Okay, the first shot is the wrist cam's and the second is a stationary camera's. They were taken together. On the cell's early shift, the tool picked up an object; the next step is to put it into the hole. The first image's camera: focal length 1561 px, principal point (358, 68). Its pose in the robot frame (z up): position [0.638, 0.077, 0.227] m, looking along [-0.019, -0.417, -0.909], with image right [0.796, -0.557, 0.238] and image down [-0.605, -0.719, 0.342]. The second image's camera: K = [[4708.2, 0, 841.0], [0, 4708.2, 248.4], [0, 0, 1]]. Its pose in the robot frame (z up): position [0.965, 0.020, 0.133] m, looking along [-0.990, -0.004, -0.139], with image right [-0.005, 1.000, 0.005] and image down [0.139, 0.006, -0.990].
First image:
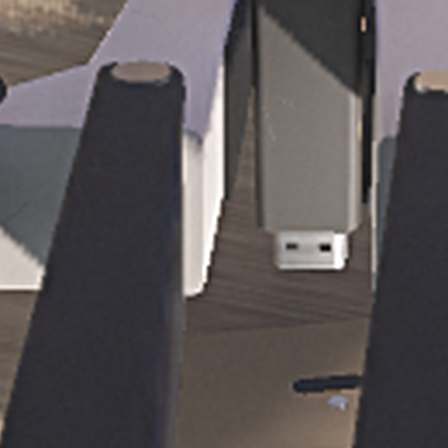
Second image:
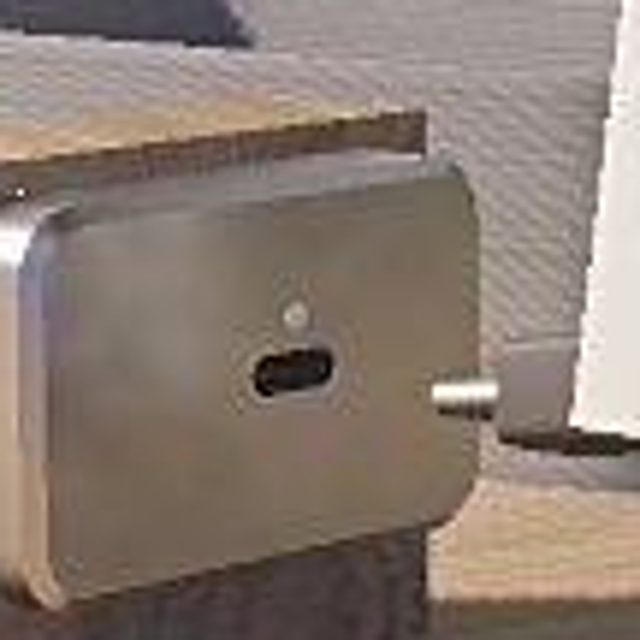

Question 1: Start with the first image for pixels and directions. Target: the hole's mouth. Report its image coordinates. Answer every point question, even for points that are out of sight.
(329, 383)
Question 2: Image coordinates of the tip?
(308, 263)
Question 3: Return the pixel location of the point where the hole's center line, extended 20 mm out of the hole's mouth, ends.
(333, 228)
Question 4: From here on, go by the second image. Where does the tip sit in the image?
(465, 404)
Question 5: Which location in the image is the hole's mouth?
(294, 371)
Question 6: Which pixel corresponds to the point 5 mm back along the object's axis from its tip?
(517, 400)
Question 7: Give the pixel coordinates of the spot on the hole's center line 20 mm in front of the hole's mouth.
(490, 399)
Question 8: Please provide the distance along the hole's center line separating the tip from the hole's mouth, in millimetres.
15.2 mm
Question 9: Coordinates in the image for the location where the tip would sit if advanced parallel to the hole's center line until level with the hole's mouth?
(316, 382)
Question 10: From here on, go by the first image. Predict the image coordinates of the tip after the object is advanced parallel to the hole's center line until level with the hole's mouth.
(306, 380)
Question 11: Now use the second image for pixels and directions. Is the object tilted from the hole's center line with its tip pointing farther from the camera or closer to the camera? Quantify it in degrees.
Closer, 1°
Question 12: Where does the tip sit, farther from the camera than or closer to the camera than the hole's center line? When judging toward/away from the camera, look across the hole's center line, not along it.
Farther
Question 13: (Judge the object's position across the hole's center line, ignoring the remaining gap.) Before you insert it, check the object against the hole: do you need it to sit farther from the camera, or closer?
Closer
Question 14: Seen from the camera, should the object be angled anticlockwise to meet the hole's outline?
Yes
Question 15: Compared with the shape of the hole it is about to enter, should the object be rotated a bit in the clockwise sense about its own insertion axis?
No
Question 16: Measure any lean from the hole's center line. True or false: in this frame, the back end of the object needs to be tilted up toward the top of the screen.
False
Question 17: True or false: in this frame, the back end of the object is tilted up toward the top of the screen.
True
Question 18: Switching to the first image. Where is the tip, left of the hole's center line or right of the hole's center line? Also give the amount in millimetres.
Left, 2.7 mm
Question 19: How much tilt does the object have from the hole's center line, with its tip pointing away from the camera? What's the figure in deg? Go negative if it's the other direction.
10
